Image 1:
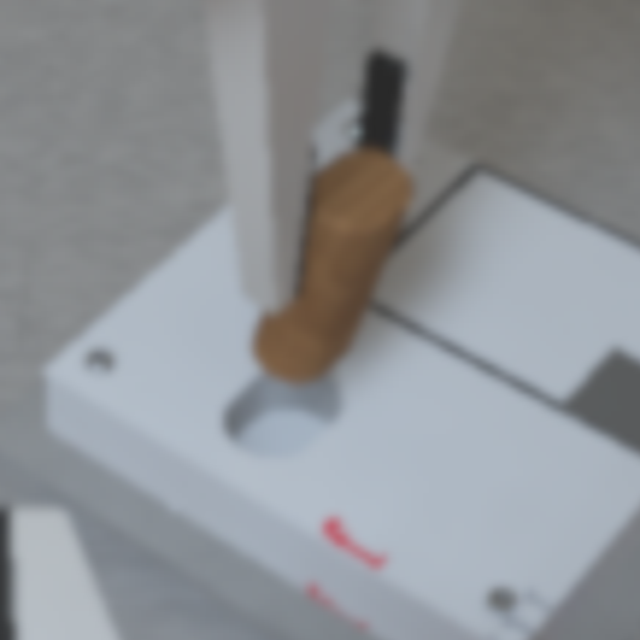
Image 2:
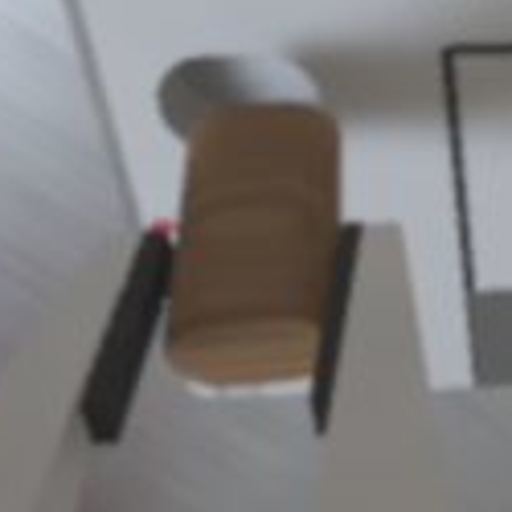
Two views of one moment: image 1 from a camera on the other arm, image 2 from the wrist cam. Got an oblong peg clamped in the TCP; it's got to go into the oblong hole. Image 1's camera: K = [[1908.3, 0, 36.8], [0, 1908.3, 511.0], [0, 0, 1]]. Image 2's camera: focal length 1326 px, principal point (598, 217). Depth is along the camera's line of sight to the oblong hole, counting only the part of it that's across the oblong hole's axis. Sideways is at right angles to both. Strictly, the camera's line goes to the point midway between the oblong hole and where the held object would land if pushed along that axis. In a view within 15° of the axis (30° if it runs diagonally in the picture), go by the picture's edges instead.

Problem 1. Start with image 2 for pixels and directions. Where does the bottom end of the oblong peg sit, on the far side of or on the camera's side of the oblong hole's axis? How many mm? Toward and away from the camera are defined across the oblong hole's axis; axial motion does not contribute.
Camera's side, 3 mm

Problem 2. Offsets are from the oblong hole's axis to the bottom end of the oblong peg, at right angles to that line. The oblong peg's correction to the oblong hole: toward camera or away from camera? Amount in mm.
Away from camera, 3 mm.

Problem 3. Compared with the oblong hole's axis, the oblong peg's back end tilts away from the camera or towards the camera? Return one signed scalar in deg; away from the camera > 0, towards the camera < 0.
6

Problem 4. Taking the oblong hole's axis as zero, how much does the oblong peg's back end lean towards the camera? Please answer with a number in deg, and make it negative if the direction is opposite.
-6

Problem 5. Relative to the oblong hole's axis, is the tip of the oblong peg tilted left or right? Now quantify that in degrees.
Left, 8°
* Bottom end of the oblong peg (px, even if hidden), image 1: (300, 346)
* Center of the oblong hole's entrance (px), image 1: (283, 410)
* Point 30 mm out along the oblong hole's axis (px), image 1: (298, 254)
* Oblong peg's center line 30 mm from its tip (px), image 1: (360, 187)
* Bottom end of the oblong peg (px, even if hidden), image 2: (266, 136)
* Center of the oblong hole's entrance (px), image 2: (239, 105)
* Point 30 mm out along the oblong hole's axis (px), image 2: (185, 271)
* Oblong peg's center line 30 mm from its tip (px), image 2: (252, 350)
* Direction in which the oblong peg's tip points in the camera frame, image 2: [-0.13, -0.71, 0.69]
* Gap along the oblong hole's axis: 8 mm
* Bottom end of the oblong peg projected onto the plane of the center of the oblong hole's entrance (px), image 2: (277, 96)
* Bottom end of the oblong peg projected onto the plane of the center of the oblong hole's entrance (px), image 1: (296, 387)
